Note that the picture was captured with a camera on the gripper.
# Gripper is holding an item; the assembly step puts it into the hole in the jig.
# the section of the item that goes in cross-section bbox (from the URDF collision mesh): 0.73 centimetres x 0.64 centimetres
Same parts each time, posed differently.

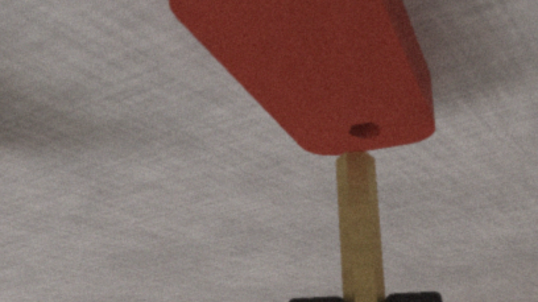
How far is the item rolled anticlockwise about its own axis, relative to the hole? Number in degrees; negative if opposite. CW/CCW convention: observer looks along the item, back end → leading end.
-19

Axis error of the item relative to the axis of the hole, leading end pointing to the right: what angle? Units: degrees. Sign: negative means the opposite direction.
-1

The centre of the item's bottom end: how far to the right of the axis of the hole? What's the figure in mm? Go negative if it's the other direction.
-2.4

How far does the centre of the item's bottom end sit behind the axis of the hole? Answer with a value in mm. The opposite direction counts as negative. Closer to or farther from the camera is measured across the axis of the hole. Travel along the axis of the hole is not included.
-10.5

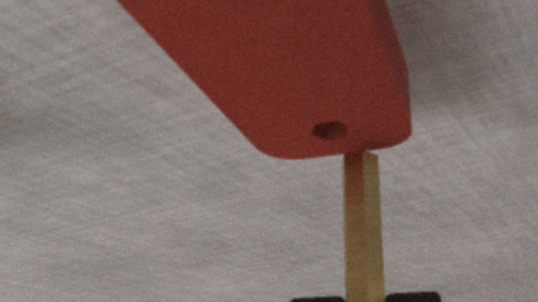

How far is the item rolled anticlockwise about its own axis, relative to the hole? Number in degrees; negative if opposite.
9

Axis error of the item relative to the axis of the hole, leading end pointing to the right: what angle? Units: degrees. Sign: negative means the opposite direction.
0

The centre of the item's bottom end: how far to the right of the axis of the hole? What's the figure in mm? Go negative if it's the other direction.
4.9

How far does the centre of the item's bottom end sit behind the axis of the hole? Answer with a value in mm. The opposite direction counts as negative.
6.3

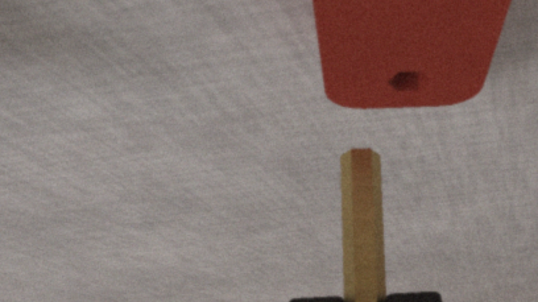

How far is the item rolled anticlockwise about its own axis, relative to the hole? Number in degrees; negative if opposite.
-3

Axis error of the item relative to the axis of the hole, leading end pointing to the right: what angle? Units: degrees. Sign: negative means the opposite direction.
1

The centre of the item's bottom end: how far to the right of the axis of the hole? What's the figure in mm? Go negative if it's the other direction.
-9.6

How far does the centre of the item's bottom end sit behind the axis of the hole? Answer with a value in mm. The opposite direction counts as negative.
5.2

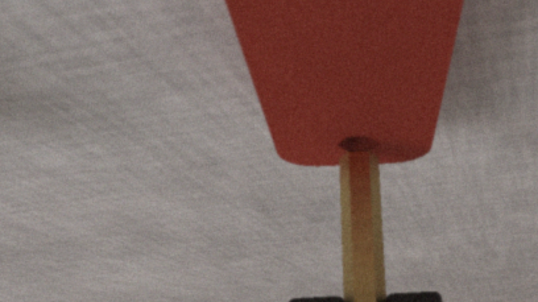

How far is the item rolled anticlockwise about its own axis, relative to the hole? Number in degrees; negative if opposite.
0

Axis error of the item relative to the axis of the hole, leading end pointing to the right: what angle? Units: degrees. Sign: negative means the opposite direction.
0

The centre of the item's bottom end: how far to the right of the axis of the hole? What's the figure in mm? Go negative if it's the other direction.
0.0

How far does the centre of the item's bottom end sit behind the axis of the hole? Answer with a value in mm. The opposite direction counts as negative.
0.0

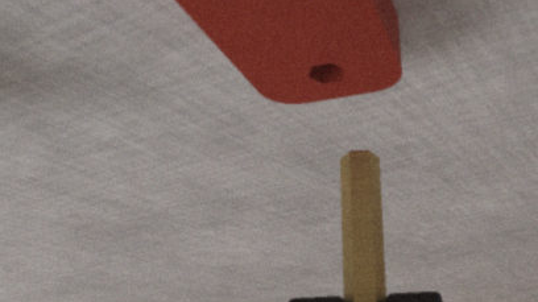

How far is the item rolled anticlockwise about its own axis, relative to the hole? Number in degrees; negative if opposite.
-15

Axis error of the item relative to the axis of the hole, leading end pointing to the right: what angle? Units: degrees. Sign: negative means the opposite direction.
0

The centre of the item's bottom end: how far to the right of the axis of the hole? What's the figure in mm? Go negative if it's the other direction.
5.5

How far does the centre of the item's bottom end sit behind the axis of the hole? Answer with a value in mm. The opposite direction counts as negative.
0.6

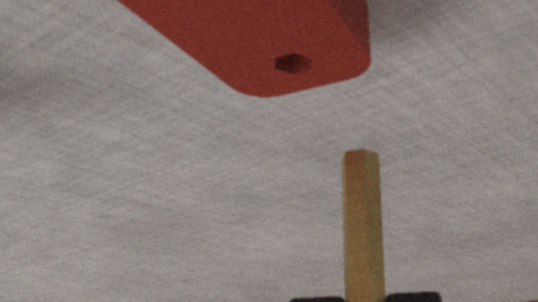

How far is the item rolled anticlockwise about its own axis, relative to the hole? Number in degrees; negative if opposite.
-4

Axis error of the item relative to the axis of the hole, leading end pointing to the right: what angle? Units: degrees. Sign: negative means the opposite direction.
1

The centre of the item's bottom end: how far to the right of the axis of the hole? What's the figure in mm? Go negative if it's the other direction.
11.7

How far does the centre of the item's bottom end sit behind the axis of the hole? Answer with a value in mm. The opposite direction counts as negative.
2.2

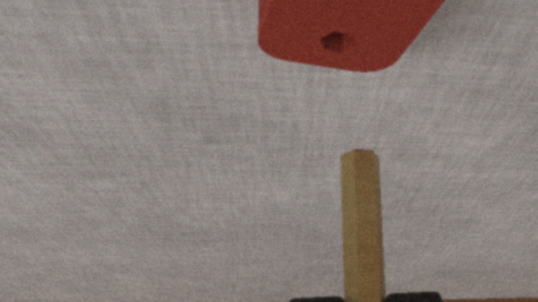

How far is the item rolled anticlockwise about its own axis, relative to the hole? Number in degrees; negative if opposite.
7

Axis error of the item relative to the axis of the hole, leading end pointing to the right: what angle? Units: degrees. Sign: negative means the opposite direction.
0

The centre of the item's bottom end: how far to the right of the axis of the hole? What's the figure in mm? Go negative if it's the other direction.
3.3

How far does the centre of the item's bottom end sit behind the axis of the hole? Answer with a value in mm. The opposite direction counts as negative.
-2.0

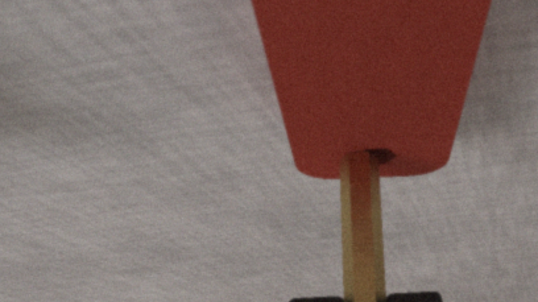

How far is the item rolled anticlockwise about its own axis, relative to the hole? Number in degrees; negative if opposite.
0

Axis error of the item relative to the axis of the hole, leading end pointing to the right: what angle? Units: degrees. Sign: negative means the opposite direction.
0

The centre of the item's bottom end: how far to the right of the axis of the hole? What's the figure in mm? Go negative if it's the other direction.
-3.3

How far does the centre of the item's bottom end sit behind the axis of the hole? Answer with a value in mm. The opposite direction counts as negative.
-0.3
